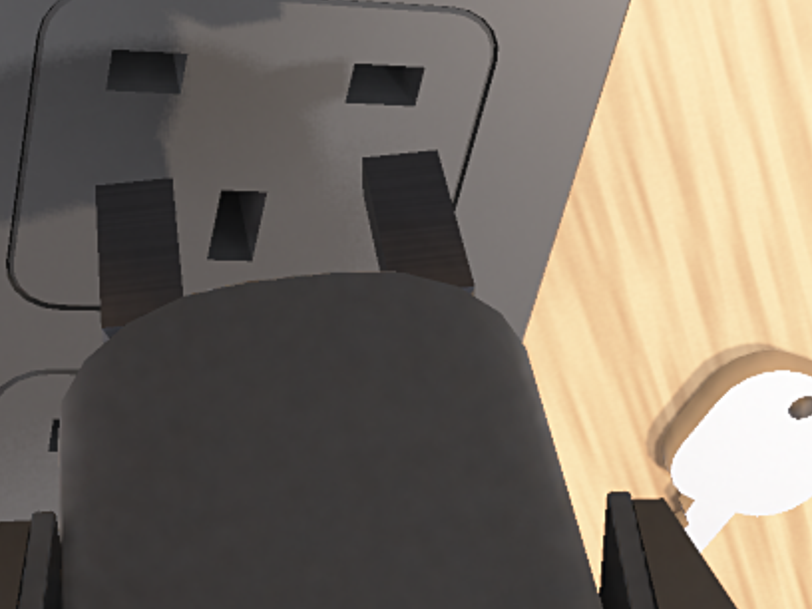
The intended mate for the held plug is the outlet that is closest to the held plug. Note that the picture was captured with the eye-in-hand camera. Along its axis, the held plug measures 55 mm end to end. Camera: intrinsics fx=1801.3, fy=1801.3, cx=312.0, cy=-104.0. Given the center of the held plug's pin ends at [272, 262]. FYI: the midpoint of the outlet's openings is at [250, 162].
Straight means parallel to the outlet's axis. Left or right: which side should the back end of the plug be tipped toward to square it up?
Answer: Right
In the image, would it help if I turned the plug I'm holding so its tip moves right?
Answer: No
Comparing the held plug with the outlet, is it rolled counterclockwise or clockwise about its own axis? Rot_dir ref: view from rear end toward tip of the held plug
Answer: Counterclockwise
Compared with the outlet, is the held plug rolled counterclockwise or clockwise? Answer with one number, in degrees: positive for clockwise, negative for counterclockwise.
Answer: -13
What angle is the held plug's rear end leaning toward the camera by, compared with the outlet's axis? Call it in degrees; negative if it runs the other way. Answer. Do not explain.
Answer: -4
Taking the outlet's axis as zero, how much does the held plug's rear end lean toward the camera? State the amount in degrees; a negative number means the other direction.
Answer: -4
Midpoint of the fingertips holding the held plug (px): [334, 580]
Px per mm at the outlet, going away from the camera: 8.5
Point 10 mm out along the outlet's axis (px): [266, 233]
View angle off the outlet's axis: 39°
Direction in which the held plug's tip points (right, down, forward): [-0.13, -0.56, 0.82]
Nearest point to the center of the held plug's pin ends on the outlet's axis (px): [272, 261]
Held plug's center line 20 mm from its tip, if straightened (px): [311, 437]
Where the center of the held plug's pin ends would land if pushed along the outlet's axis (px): [249, 164]
